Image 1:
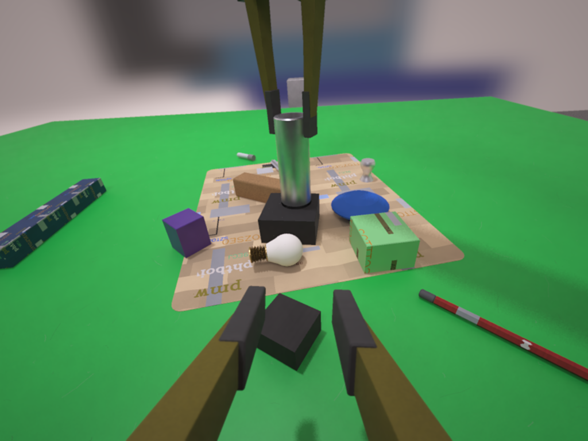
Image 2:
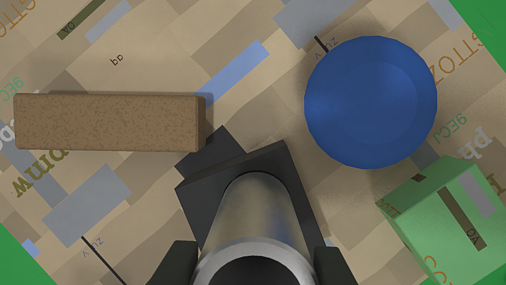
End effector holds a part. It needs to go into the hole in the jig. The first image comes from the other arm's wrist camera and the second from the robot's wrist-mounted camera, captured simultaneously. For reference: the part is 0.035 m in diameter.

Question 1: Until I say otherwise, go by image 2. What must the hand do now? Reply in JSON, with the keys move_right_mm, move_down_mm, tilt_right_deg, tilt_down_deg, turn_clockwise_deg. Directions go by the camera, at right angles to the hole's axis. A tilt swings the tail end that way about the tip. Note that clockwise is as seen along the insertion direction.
{"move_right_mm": -0.1, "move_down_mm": -0.1, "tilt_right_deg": 0, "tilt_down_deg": 0, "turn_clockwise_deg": 0}
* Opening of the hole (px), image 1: (296, 201)
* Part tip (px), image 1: (296, 199)
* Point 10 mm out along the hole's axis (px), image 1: (295, 194)
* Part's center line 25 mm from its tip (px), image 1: (295, 179)
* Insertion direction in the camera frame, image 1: [0.06, 0.85, 0.52]
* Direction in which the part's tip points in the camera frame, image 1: [0.05, 0.85, 0.52]
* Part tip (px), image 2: (256, 206)
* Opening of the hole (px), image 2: (256, 204)
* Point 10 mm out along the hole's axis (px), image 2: (256, 209)
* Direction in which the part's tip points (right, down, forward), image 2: [0.02, -0.10, 1.00]
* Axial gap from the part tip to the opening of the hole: 3.4 mm
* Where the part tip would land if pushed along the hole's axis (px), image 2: (256, 204)
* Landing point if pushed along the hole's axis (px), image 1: (296, 201)
